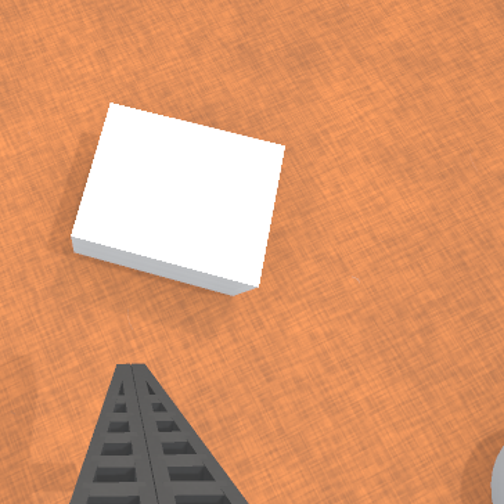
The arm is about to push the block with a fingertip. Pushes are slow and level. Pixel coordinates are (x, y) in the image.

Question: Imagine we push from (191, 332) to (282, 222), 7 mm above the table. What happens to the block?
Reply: It slides, and turns counterclockwise by about 40° (seen from above).
